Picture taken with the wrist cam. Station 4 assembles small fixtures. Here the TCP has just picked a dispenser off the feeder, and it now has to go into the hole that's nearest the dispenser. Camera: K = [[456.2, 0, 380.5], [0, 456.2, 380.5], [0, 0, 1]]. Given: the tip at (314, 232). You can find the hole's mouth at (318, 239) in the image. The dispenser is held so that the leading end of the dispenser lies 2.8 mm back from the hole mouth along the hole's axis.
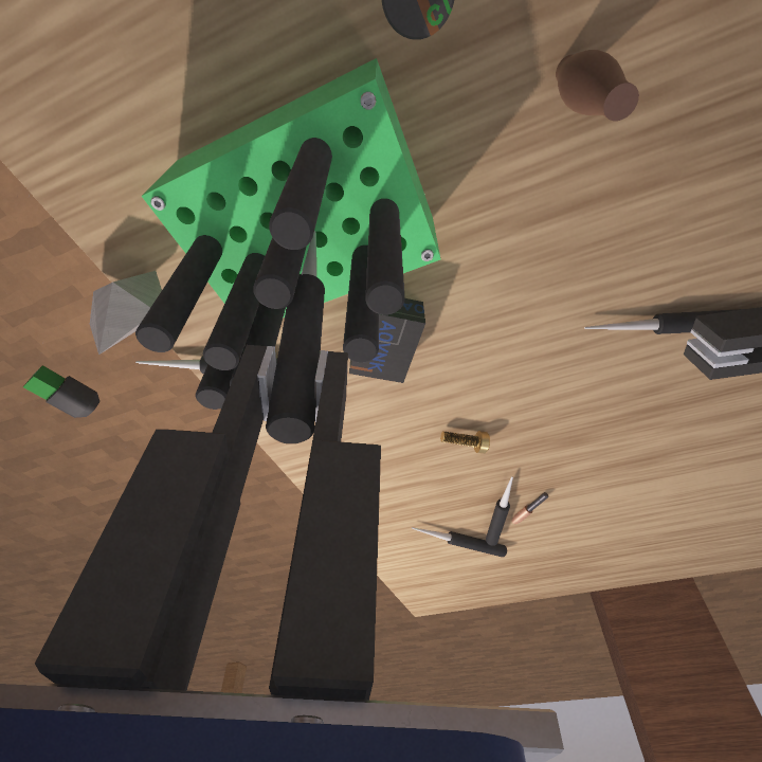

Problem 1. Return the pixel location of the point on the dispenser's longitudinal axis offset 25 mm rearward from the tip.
(311, 258)
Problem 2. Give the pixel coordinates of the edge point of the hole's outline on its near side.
(320, 231)
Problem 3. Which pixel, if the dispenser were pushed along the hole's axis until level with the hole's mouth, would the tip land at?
(315, 229)
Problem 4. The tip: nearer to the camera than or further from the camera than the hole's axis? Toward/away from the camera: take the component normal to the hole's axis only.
Nearer
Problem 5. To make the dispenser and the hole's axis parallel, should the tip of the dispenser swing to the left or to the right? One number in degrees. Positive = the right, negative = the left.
3
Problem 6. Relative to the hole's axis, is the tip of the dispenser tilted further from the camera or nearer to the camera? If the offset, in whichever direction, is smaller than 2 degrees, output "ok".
ok
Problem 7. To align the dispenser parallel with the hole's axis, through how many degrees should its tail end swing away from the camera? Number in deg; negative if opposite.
0
